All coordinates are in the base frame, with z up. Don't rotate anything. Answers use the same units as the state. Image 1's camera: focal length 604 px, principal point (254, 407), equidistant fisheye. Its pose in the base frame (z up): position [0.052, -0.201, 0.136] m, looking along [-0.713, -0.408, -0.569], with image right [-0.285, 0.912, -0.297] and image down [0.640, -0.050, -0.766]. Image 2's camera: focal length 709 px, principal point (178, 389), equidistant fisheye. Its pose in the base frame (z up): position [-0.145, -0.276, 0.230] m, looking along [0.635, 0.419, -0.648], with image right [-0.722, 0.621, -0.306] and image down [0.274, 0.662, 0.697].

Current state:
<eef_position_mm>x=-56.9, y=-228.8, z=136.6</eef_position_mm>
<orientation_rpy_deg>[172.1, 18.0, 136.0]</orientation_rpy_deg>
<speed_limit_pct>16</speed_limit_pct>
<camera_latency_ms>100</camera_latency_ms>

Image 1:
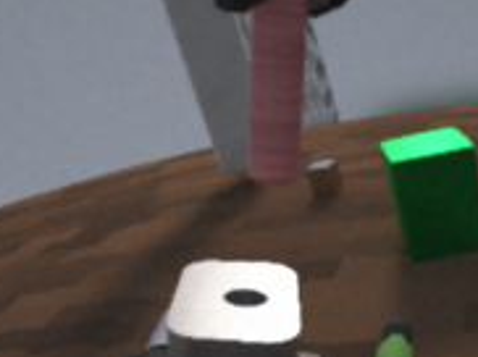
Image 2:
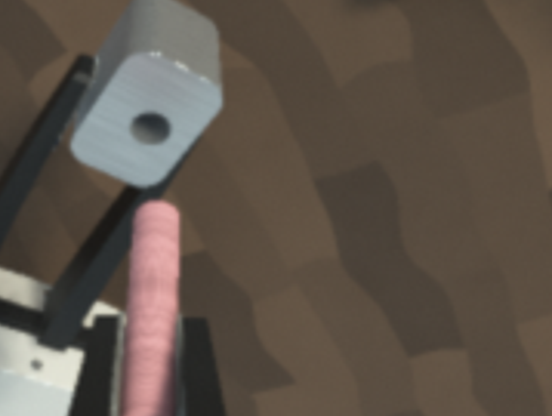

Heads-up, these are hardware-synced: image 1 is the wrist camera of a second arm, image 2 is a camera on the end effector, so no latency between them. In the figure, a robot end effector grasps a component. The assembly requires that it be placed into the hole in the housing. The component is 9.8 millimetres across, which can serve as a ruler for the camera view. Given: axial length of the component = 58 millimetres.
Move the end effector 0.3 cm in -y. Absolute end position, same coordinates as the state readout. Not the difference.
x=-56.9, y=-231.8, z=136.6
